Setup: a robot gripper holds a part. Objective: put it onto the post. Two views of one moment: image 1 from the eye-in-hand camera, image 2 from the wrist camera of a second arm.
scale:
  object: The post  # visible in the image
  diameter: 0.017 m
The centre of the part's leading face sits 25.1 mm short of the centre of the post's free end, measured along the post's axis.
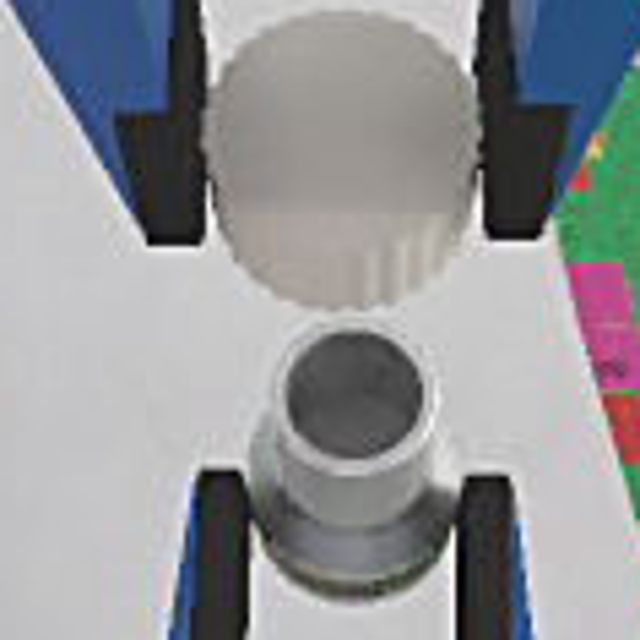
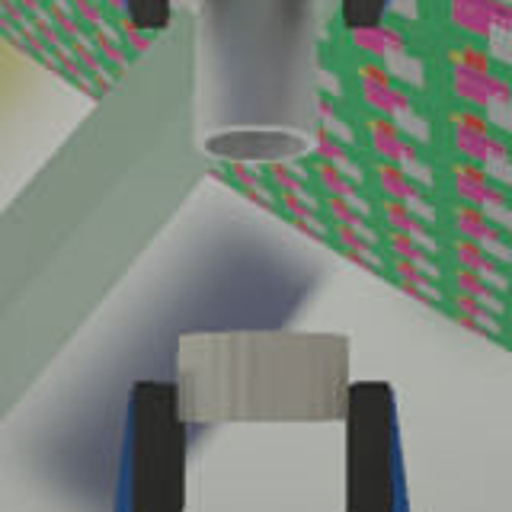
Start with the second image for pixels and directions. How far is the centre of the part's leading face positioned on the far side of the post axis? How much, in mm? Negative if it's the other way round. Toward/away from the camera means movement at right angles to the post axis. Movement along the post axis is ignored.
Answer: 9.3

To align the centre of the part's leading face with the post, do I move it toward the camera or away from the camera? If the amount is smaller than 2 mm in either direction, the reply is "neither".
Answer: Toward

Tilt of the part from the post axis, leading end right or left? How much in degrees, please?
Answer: 0 degrees

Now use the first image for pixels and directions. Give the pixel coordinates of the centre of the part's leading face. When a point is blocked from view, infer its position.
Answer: (343, 192)

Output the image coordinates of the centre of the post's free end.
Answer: (353, 394)

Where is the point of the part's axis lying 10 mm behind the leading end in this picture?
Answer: (342, 134)

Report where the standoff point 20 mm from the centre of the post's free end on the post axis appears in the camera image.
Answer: (353, 313)

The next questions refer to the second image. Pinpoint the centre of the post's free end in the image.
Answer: (255, 146)

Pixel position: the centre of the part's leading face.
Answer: (263, 338)

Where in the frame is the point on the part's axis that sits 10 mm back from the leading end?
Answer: (263, 409)

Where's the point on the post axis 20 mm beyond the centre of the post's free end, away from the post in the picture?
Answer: (255, 293)

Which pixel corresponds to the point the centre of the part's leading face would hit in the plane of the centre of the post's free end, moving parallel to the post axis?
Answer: (263, 164)

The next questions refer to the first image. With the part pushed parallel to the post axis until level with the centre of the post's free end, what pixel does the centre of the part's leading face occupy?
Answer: (345, 308)
